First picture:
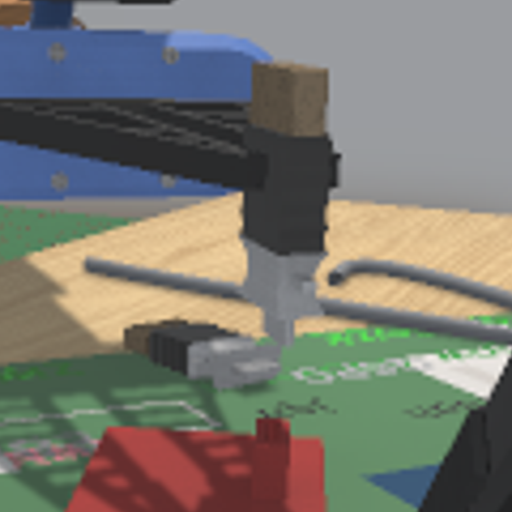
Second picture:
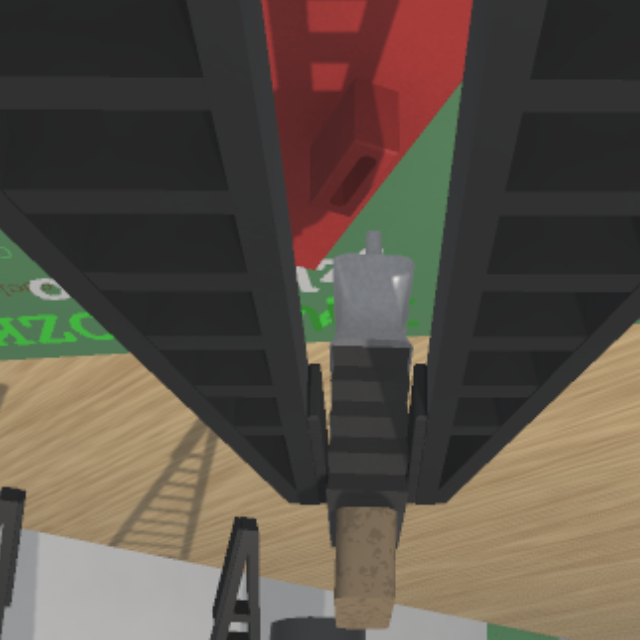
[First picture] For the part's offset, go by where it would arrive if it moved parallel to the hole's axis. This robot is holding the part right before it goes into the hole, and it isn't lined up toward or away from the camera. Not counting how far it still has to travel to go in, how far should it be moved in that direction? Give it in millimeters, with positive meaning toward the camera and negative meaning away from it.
+8.4 mm
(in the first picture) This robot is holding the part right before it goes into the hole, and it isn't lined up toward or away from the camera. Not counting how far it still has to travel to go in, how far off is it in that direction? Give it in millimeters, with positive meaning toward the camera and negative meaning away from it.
-8.4 mm
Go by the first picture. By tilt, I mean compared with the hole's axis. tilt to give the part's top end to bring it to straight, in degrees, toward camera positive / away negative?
-2.1°
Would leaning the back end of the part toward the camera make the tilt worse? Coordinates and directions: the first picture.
Yes
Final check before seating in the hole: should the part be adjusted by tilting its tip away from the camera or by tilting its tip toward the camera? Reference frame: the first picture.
It should be adjusted by tilting its tip 2.1° toward the camera.
